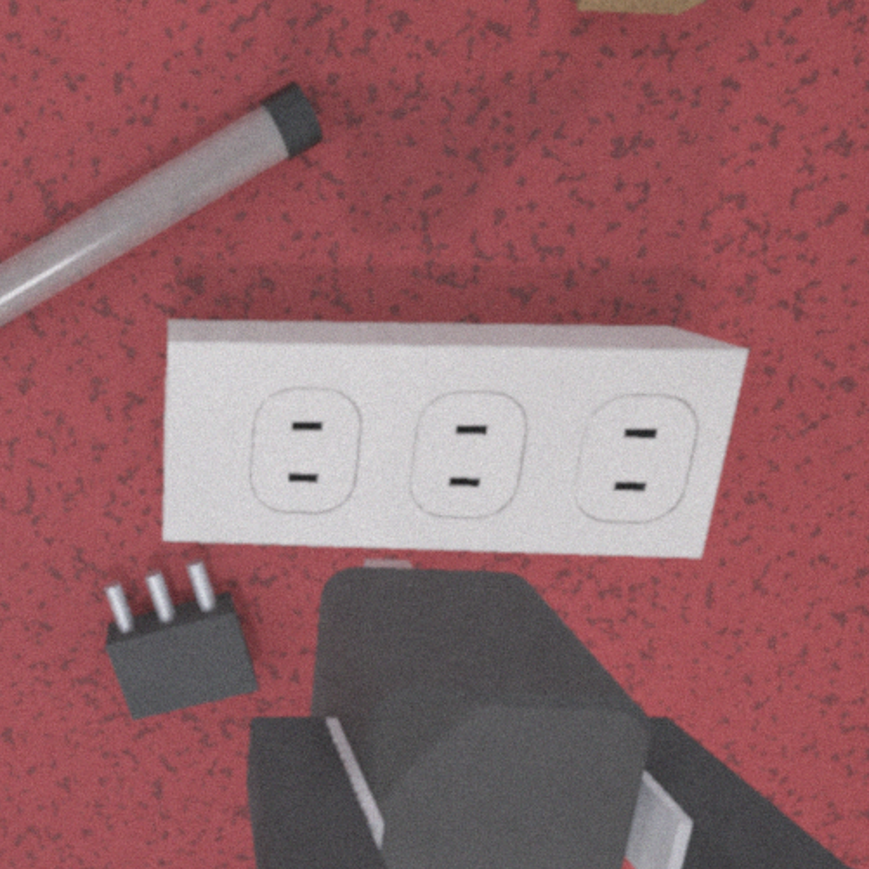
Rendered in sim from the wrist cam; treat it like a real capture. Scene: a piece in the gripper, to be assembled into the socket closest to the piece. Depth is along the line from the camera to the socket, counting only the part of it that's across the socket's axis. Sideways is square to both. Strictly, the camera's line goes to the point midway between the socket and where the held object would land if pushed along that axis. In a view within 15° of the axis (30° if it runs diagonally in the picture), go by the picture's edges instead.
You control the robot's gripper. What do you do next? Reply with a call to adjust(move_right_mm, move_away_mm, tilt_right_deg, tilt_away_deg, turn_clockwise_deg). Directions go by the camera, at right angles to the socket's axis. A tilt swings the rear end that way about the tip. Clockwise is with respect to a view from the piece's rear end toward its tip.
adjust(0.1, 0.3, 0, 0, 0)

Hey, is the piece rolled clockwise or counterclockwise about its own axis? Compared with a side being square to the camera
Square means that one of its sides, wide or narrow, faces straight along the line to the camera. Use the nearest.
Clockwise
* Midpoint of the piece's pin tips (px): (381, 601)
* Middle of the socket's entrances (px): (305, 452)
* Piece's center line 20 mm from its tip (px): (418, 673)
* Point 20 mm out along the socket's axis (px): (320, 481)
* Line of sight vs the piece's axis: 30°
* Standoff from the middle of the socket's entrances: 74.5 mm
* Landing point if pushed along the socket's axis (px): (304, 451)
